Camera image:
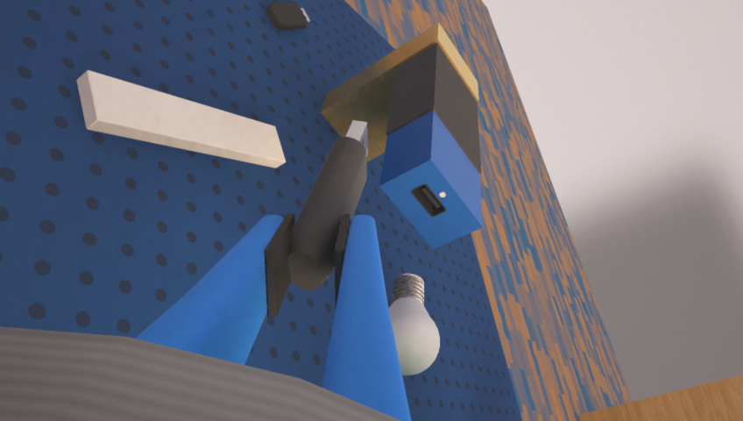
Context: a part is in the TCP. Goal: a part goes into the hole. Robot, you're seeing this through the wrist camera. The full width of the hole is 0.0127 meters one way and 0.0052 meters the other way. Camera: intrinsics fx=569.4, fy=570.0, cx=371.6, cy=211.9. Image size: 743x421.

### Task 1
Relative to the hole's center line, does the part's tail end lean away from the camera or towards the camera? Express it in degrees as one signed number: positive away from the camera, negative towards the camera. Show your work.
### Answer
If it were straight, the part would be seen about 34° from end-on
It's seen about 39° from end-on
Its tail end leans 39 - 34 = 5° away from the camera, so its tip points towards the camera
So: 5

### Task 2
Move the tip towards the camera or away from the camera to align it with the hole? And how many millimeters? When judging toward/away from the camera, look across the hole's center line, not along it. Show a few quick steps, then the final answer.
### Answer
Tip at (360, 137), hole at (428, 200)
Gap along the axis ≈ 6.9 mm
Pushed straight in, it lands at (363, 125)
Its miss has a component of 66.7 px towards the camera
Scale that way ≈ 2.53 px/mm
Offset = 66.7 / 2.53 = 26.4 mm
So: 26.4 mm away

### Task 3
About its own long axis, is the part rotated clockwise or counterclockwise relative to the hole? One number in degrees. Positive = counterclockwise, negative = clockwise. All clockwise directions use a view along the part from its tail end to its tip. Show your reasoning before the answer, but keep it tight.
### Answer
Across its tip, its midline runs from (353, 136) to (367, 138)
Matched to the hole, that would run from (354, 140) to (366, 134)
So it's rolled about 36° clockwise
So: -36

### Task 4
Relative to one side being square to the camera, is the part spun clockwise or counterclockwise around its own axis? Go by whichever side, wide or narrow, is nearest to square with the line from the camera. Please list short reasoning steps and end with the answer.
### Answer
Across its tip, its midline runs from (353, 136) to (367, 138)
Square to the camera, that would run from (353, 134) to (367, 140)
So it's rolled about 20° counterclockwise
So: Counterclockwise
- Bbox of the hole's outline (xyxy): [411, 184, 445, 216]
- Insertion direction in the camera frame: [0.11, -0.64, 0.76]
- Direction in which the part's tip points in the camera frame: [0.23, -0.67, 0.70]
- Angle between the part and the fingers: 33°
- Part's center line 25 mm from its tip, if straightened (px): (348, 188)
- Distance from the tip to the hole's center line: 35.7 mm
